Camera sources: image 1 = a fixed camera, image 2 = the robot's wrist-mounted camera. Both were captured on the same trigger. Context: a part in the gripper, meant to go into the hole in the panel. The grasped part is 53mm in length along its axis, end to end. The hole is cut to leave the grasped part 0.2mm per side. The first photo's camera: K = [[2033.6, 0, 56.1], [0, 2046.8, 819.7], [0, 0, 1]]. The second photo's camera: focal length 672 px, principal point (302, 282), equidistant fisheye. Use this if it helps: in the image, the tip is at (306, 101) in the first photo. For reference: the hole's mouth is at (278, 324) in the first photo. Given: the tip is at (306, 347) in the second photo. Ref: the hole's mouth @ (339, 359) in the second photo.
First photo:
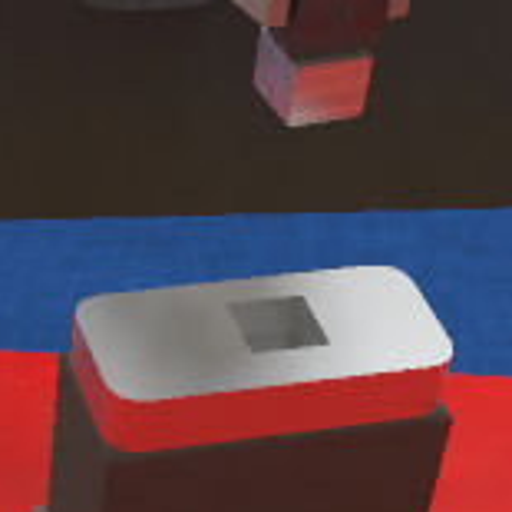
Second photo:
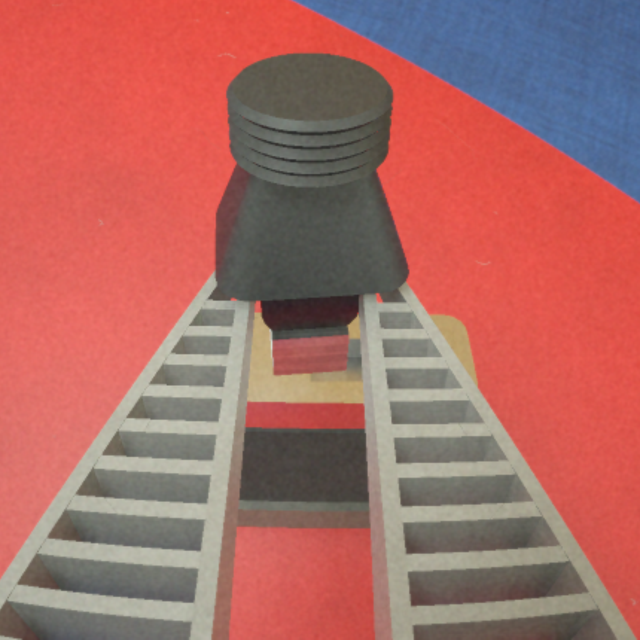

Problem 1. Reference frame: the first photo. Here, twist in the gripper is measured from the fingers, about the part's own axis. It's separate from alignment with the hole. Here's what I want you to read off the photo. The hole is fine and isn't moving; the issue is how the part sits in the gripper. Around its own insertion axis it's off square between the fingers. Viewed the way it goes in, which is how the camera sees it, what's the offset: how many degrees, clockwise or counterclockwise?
6 degrees counterclockwise

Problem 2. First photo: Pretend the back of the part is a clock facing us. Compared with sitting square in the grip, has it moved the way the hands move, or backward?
It has moved backward, 6°.

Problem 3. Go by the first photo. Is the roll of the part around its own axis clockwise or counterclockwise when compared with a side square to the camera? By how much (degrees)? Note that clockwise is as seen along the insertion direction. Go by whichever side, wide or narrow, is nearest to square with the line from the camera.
Counterclockwise, 31°

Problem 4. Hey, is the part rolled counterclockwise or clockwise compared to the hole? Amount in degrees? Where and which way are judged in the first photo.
Counterclockwise, 6°

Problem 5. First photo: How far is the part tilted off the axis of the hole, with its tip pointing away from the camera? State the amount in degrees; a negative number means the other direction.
-1

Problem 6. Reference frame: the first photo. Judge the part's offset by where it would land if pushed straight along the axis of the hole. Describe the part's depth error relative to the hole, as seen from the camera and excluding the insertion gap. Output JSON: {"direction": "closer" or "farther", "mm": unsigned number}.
{"direction": "farther", "mm": 21.9}
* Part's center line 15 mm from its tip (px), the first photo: (321, 11)
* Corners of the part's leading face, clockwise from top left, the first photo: (255, 87), (324, 76), (358, 115), (289, 126)
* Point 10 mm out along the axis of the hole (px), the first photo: (287, 271)
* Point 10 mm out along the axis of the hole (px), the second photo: (341, 330)
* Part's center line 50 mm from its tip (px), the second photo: (309, 105)
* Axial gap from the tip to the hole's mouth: 27.1 mm
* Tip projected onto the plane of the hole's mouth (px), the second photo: (304, 430)
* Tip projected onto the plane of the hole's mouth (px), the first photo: (281, 247)
